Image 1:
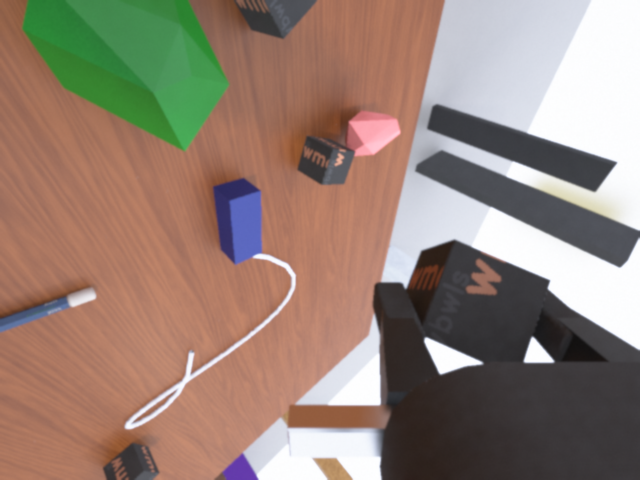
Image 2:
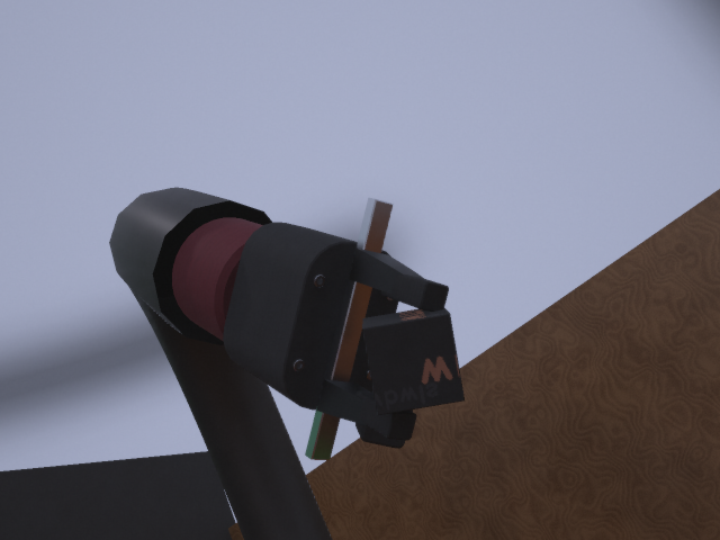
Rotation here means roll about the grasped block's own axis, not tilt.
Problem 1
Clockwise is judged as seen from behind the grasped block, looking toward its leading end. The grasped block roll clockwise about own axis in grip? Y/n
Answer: yes
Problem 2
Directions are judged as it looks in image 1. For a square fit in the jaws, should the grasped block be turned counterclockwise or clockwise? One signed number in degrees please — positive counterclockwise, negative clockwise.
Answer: 24
